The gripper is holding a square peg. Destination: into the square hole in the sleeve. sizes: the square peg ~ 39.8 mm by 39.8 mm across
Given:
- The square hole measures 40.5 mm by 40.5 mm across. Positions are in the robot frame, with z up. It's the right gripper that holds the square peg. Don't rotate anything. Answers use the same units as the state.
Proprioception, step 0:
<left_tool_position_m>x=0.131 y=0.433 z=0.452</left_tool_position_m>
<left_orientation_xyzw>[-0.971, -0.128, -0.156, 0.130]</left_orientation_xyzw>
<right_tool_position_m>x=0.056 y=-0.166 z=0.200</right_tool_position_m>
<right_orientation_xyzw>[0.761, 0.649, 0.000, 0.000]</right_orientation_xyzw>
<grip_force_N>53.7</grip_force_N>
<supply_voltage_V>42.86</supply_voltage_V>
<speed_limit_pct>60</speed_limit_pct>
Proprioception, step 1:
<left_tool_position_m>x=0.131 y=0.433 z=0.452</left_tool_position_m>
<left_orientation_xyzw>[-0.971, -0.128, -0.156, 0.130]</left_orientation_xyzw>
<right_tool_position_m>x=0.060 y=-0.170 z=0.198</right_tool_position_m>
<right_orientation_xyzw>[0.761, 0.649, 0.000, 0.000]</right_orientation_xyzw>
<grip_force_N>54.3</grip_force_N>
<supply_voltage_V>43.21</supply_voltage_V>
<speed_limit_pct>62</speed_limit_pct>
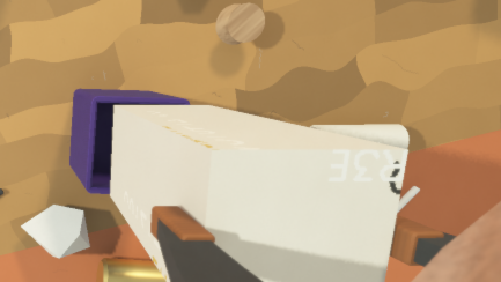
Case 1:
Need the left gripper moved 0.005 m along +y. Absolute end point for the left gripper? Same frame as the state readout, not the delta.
x=0.131 y=0.438 z=0.452
